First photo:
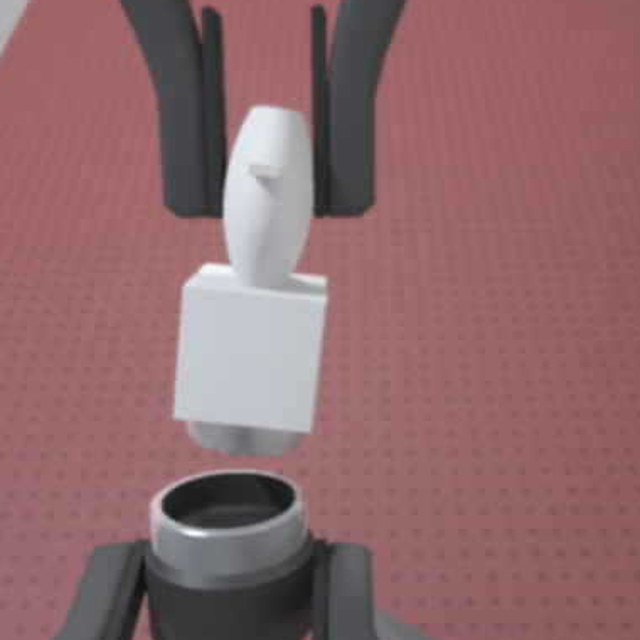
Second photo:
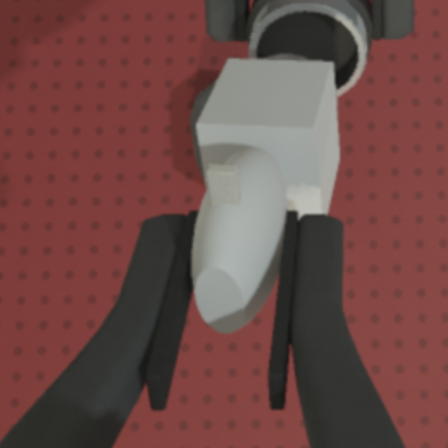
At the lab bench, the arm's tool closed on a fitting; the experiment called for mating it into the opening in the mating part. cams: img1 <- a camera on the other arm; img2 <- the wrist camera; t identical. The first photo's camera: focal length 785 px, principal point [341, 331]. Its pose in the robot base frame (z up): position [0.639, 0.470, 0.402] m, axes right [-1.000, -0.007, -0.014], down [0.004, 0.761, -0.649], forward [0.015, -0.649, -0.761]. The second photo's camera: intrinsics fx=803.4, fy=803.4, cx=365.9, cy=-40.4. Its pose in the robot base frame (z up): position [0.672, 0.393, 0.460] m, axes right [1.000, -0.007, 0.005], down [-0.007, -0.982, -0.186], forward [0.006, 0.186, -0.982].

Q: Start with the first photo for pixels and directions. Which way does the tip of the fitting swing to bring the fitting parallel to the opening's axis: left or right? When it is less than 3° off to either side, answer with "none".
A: right
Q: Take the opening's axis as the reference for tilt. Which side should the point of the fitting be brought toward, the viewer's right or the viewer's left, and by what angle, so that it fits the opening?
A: The viewer's right, 7.1°
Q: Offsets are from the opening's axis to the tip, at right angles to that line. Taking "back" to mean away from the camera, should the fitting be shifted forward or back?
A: forward
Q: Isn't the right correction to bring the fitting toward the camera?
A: Yes
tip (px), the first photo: [246, 434]
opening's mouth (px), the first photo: [229, 498]
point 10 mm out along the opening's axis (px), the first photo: [226, 442]
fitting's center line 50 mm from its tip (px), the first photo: [275, 134]
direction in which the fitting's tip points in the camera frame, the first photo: [-0.12, 0.97, 0.22]
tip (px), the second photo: [290, 92]
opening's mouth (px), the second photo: [307, 55]
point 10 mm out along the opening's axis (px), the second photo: [304, 81]
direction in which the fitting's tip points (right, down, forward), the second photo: [0.12, -0.44, 0.89]
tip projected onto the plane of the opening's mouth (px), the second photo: [294, 64]
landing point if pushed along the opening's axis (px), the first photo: [248, 492]
